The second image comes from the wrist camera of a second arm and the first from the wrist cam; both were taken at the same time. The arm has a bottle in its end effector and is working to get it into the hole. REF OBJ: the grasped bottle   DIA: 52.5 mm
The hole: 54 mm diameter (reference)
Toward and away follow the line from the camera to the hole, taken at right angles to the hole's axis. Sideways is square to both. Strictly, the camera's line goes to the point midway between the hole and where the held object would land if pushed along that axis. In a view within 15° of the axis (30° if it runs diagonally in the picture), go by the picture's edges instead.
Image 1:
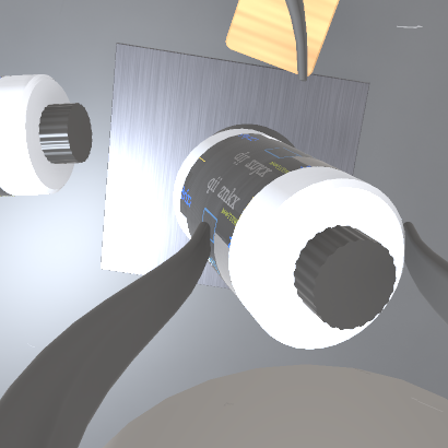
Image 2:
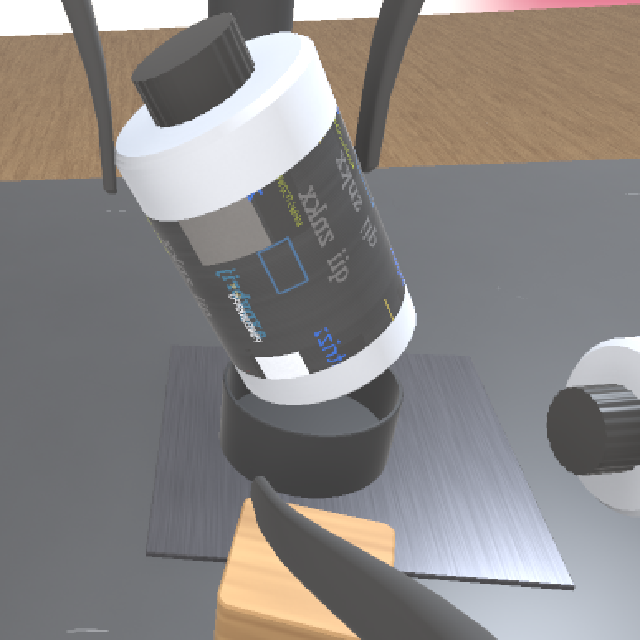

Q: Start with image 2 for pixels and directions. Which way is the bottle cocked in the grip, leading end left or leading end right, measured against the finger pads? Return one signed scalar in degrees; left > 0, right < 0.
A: -26
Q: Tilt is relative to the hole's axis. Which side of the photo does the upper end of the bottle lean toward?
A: The left.
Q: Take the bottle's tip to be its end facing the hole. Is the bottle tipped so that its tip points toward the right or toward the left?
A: Its tip points toward the right.
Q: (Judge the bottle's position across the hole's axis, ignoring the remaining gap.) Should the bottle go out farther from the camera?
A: Yes
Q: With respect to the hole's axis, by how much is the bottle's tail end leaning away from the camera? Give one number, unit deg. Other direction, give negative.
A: -10
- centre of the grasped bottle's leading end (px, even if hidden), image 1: (235, 191)
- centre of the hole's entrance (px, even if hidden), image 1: (241, 198)
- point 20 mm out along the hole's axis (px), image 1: (235, 213)
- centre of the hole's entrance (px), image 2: (311, 380)
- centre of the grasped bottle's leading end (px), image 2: (325, 344)
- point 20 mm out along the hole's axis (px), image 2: (319, 328)
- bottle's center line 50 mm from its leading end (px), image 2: (259, 208)
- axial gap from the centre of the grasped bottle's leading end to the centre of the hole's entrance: 20 mm
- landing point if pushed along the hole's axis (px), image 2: (316, 398)
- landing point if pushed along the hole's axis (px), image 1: (242, 177)
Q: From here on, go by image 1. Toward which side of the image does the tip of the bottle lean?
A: Left
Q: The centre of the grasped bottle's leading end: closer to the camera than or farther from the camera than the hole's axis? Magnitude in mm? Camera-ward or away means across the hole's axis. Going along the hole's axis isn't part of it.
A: closer, 9 mm
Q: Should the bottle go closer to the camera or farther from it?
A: Farther
